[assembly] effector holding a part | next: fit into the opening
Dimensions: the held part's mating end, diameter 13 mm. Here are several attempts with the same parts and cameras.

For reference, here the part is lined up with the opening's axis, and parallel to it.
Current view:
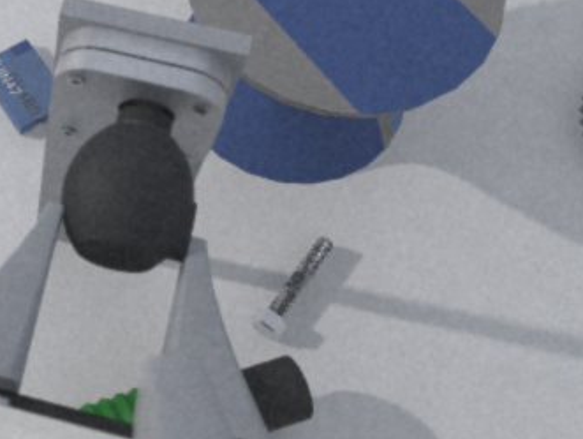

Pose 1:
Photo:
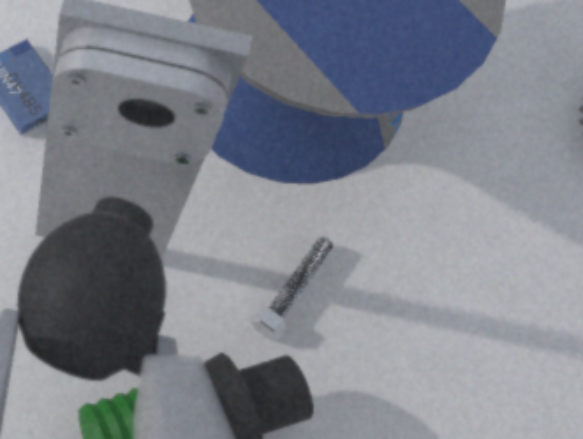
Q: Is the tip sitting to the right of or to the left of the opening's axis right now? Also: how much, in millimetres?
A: Right, 0.3 mm
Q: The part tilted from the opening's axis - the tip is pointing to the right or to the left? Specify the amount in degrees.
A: Right, 8 degrees
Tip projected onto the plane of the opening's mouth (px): (152, 91)

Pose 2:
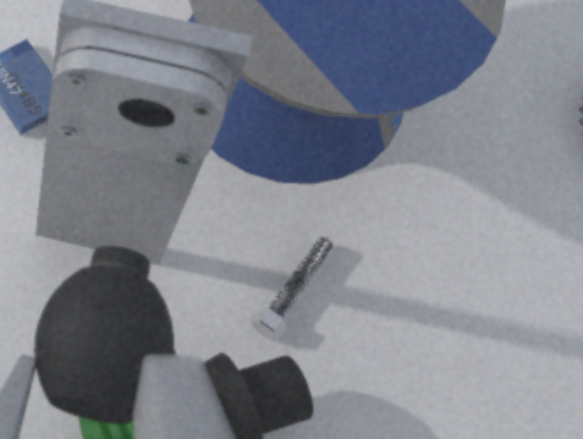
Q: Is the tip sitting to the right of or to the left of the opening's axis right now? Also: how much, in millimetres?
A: Right, 1.7 mm
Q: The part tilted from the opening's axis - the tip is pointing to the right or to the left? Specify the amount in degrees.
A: Left, 1 degree
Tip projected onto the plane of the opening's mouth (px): (152, 120)

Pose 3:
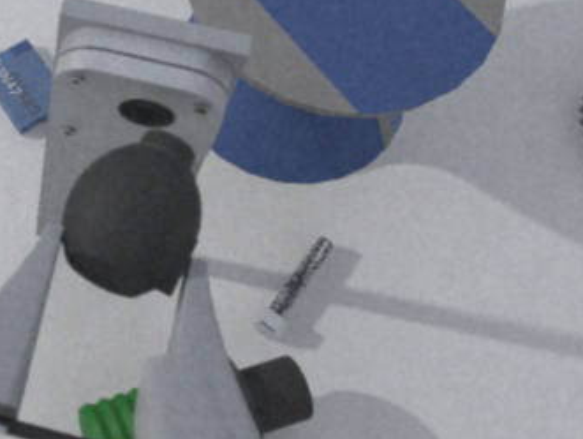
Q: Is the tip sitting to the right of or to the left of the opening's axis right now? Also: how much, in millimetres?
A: Right, 6.7 mm
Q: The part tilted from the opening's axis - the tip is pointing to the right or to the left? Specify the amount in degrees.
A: Right, 14 degrees
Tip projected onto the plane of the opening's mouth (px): (176, 114)

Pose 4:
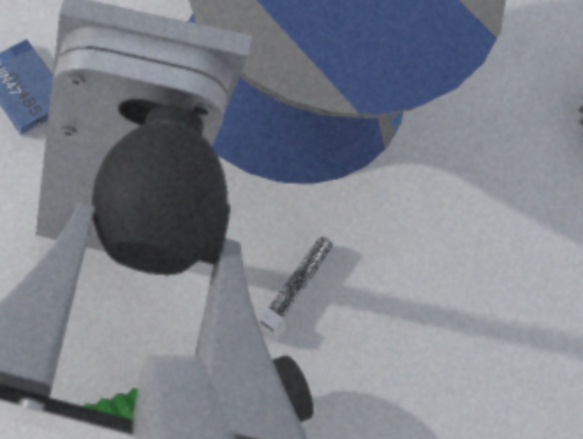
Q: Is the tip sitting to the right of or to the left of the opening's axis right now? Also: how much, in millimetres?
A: Right, 6.9 mm
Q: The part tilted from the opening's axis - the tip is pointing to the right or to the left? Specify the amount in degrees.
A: 0 degrees
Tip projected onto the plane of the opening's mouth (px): (177, 114)

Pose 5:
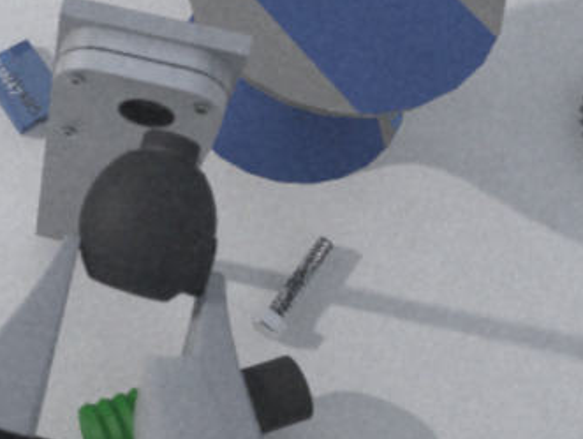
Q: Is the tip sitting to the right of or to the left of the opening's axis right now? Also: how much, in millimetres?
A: Right, 7.1 mm
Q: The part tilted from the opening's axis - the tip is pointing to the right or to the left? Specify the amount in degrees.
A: Right, 4 degrees
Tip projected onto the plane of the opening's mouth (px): (180, 103)

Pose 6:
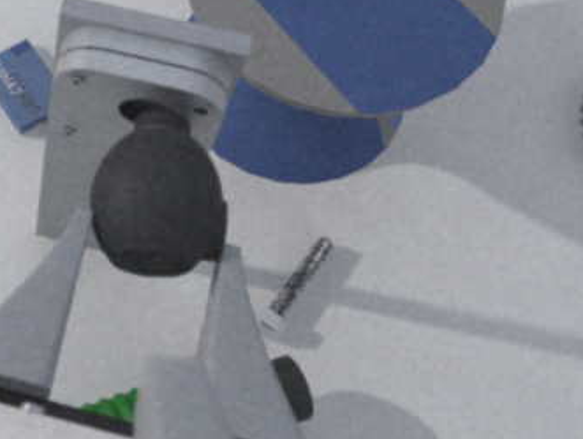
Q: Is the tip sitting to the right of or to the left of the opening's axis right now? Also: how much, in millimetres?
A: Right, 4.1 mm
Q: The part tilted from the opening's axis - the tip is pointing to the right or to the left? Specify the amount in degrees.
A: Left, 7 degrees
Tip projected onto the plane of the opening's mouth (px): (163, 117)

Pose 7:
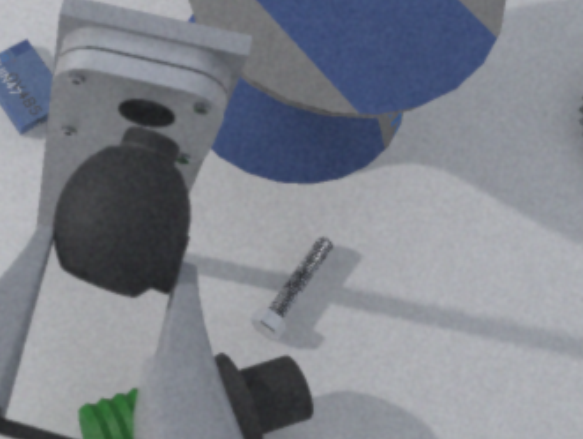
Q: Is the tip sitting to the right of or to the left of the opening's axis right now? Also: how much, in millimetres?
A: Right, 2.8 mm
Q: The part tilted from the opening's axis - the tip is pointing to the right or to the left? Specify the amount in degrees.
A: Right, 8 degrees
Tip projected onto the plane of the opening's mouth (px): (160, 106)
